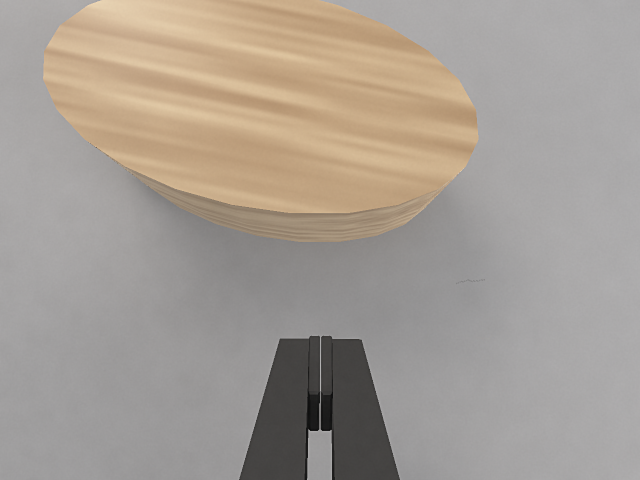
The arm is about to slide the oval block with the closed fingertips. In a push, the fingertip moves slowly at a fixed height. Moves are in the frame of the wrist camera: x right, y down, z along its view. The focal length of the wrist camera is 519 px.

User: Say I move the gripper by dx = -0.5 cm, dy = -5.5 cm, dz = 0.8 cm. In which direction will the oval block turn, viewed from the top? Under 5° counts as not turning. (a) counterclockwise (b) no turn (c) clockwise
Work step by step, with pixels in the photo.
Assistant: The push goes from (320, 354) to (298, 115).
In the photo, it goes mostly up.
The center of mass is at (268, 130). Projected to the push's height, it's at (262, 109).
The push's line passes right of the center of mass.
Pushing up, right of the center of mass, turns it counterclockwise.
Answer: a
